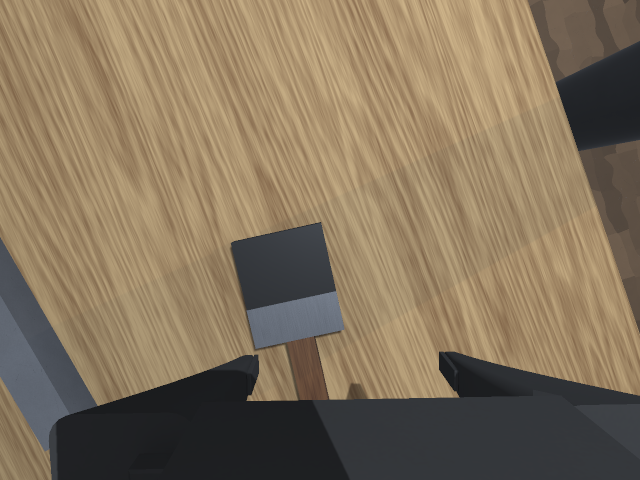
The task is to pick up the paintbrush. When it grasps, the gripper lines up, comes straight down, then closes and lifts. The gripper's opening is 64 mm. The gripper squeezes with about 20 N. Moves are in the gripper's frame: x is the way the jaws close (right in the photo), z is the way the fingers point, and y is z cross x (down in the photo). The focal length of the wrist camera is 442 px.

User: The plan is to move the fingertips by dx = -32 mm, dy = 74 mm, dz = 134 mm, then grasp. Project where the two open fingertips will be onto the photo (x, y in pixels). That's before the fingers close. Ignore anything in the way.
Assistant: (240, 397) and (335, 396)

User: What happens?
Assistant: It's held firmly, and lifts cleanly.
